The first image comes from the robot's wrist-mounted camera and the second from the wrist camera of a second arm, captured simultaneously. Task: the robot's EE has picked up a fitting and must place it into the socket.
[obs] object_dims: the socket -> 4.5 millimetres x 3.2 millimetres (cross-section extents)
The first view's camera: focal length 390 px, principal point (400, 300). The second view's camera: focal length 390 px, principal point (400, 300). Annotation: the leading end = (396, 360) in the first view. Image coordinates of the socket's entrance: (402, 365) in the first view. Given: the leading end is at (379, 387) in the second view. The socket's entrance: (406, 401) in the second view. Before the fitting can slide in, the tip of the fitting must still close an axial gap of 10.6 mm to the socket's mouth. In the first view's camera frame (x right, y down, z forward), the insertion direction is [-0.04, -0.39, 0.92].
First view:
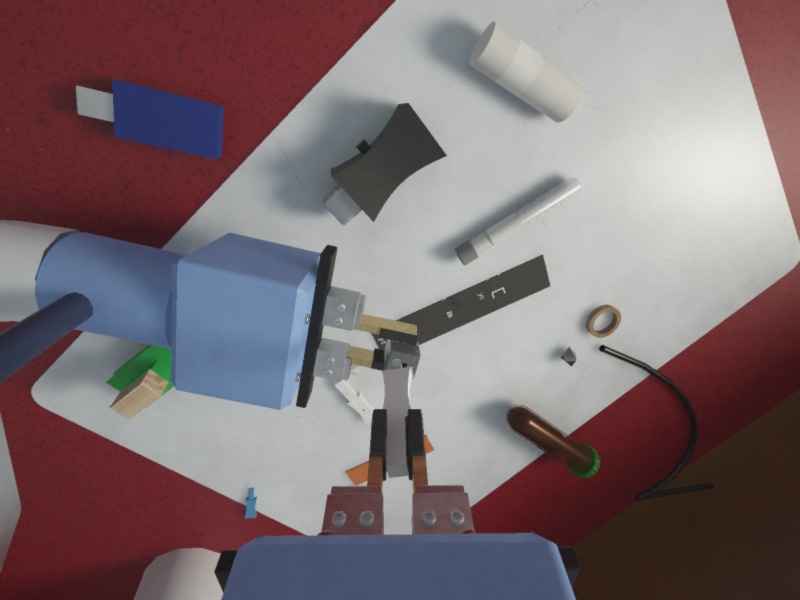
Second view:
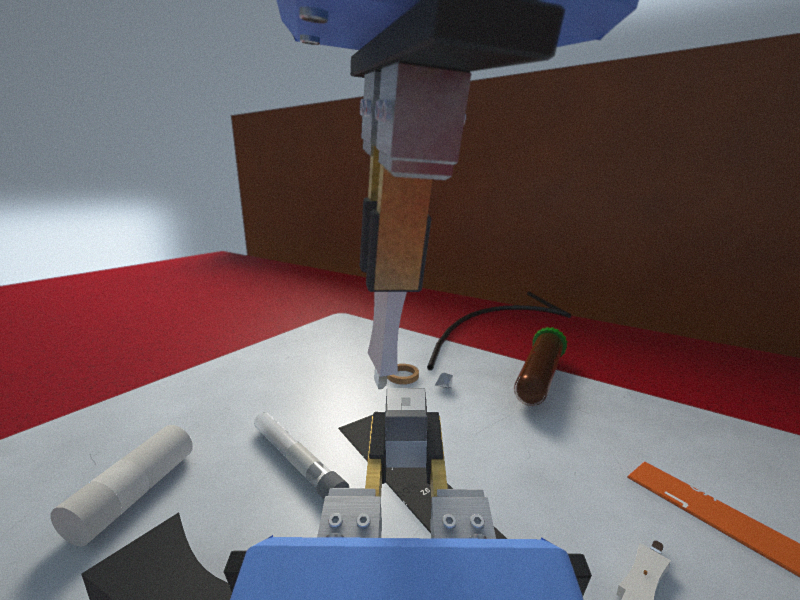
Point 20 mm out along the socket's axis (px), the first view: (404, 388)
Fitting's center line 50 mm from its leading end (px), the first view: (397, 443)
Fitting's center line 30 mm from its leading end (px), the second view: (387, 308)
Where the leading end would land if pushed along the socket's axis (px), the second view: (380, 411)
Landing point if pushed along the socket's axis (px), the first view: (396, 349)

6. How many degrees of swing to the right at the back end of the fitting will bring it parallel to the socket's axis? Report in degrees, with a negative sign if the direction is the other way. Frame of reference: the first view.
2

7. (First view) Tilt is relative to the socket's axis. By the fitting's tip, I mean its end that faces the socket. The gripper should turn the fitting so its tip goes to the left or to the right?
So the tip goes to the left.

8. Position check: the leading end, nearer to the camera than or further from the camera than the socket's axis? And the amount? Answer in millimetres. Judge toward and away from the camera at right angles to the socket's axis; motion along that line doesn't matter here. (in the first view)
Nearer, 10.0 mm

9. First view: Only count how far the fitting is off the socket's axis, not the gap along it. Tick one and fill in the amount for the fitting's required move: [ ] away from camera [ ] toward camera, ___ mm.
Away from camera, 10.0 mm

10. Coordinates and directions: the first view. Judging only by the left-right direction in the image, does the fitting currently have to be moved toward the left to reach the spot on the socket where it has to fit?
No

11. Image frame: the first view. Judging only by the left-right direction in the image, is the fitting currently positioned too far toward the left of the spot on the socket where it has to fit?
Yes

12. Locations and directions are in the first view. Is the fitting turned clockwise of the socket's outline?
No.

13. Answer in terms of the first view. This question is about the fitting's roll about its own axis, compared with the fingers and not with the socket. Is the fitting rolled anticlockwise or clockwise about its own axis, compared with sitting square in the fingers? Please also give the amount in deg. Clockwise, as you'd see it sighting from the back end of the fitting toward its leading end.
Can't tell exactly from this view: somewhere between 5 degrees anticlockwise and 33 degrees anticlockwise. A closer look or another angle would help.

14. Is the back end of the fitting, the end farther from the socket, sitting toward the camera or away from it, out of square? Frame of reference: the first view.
Away from it
